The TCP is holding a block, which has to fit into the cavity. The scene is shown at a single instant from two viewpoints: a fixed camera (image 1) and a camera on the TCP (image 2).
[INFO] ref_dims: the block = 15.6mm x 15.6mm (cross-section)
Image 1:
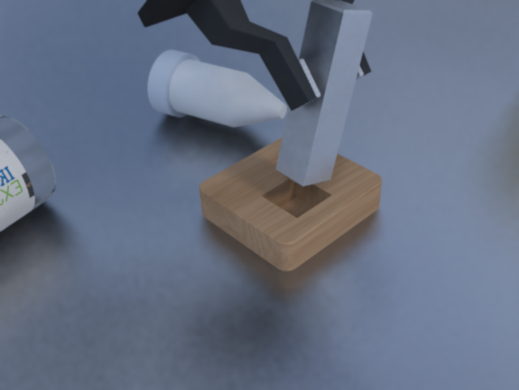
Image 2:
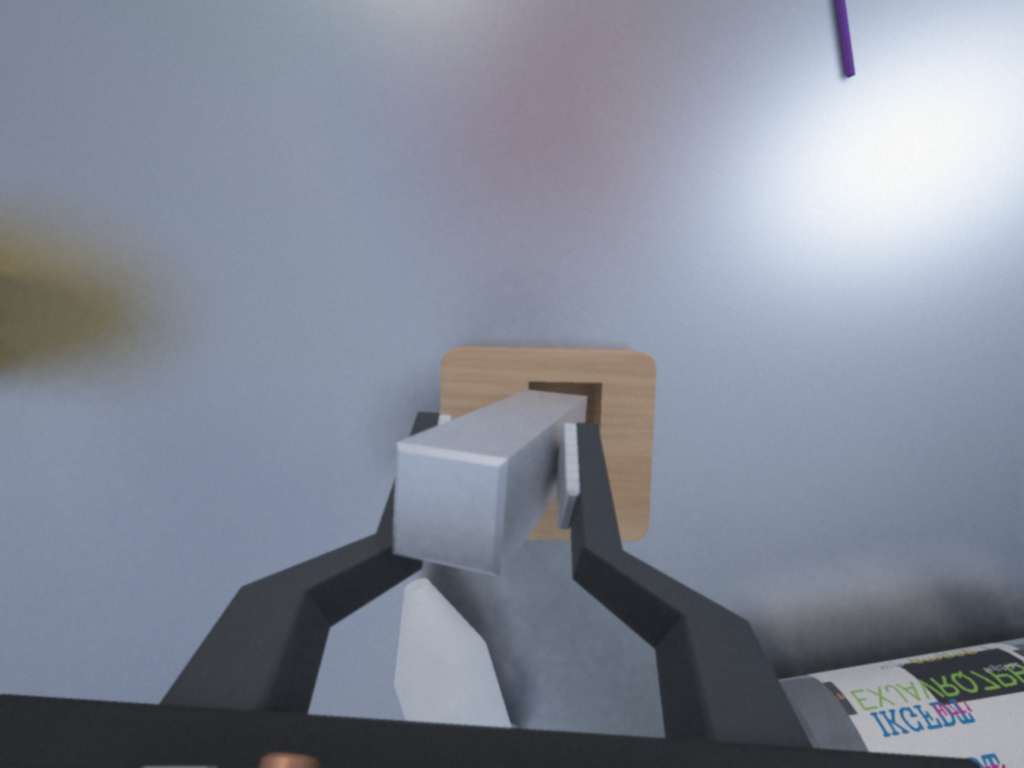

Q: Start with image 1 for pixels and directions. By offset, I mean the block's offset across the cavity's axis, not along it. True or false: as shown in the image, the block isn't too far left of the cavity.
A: True
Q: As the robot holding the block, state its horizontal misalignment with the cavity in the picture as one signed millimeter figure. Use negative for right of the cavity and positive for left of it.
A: -2.4 mm
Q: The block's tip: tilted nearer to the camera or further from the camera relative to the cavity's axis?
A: nearer
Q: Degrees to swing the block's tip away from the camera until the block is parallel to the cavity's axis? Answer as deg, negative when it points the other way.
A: +12
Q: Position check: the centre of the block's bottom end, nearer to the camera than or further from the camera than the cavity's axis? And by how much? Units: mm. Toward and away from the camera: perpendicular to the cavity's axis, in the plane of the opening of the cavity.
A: further, 2.1 mm
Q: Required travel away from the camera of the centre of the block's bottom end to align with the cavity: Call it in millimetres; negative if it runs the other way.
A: -2.1
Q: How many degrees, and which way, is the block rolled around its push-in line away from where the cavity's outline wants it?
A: 3° clockwise.
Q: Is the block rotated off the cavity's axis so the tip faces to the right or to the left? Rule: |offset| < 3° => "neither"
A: left
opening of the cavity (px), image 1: [296, 195]
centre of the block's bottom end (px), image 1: [302, 176]
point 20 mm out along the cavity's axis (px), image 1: [296, 154]
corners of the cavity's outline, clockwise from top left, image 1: [261, 195], [296, 174], [332, 195], [297, 218]
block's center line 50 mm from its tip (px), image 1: [331, 52]
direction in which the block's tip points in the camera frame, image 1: [-0.18, 0.88, 0.43]
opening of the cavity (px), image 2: [564, 418]
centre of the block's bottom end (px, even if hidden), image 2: [555, 422]
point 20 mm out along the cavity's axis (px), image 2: [572, 433]
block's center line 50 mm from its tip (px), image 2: [489, 474]
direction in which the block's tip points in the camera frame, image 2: [0.30, -0.10, 0.95]
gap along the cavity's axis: 7.8 mm
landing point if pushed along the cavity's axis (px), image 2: [552, 417]
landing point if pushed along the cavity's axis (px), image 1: [302, 192]
